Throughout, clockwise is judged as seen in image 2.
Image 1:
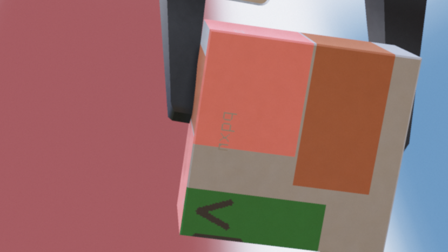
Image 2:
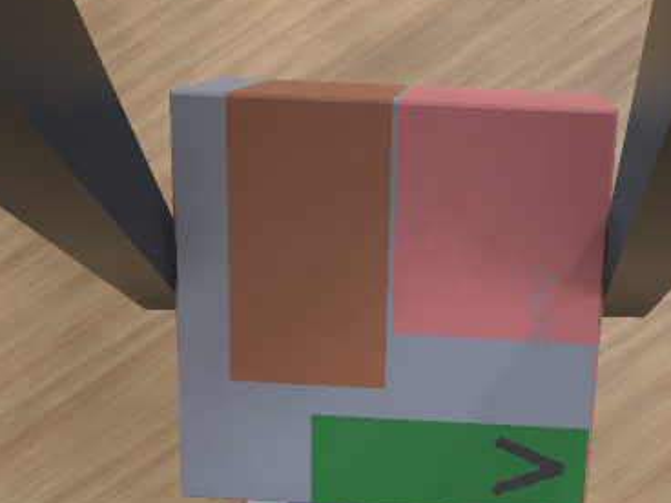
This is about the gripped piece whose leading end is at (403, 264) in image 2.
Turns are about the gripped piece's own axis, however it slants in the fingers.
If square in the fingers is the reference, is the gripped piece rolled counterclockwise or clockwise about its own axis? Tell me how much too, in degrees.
clockwise, 2°

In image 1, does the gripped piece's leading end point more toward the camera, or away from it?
toward

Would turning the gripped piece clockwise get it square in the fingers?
no

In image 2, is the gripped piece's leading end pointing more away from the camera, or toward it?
away
